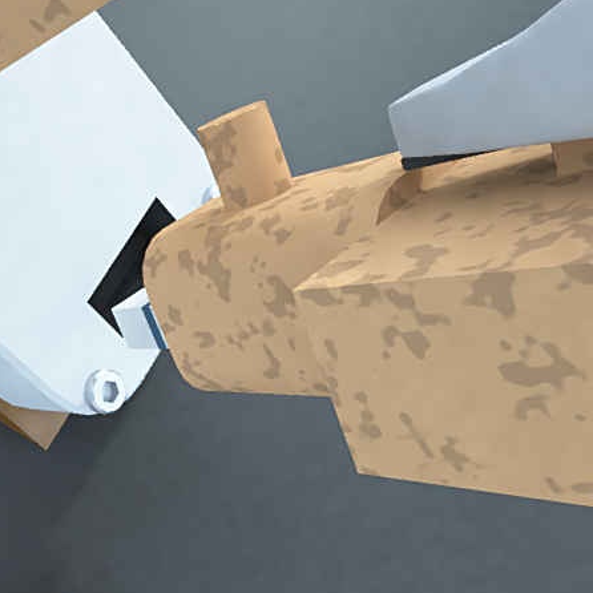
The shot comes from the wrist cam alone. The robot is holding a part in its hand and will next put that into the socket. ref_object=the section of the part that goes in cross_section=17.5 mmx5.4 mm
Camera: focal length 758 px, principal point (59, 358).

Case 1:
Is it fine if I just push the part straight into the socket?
No. Turn the part 23° counterclockwise, as seen from its back end. Shift the part 5 mm up in the image and 5 mm away from the camera. Then push it straight in.
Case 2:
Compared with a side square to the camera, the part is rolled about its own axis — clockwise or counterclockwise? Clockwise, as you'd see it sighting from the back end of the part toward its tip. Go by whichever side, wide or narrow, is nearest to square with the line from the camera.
Counterclockwise
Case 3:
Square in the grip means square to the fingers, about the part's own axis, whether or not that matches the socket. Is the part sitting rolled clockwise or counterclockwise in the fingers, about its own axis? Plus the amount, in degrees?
0°
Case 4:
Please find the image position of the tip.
(165, 297)
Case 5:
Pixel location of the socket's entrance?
(139, 266)
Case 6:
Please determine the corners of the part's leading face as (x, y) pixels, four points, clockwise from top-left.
(111, 309), (199, 251), (213, 286), (127, 346)
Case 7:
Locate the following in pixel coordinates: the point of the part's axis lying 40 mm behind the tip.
(490, 264)
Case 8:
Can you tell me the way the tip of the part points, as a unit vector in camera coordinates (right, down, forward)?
[-0.55, 0.00, 0.83]
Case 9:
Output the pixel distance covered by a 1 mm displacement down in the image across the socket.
7.1
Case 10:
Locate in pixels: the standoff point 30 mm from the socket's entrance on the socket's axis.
(317, 238)
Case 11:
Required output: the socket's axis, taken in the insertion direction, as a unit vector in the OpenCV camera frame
[-0.55, 0.00, 0.83]
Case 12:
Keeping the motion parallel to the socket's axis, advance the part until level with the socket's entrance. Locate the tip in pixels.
(113, 302)
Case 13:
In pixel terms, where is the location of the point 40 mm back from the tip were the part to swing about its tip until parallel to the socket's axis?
(490, 264)
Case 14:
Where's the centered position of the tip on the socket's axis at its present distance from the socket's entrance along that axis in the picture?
(191, 257)
